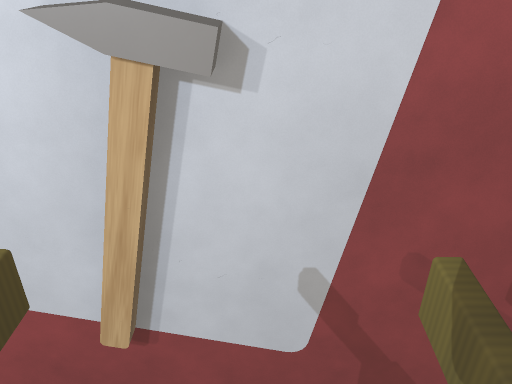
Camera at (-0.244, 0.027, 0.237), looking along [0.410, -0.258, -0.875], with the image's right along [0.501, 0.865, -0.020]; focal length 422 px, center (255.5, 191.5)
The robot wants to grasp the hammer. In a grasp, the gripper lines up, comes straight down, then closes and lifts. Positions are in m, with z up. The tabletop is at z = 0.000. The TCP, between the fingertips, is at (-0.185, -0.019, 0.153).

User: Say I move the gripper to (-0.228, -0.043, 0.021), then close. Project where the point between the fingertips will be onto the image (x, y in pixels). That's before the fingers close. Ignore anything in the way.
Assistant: (160, 68)

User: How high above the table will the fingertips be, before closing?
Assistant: 0.021 m

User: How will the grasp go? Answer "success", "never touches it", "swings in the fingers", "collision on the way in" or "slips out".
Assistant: slips out
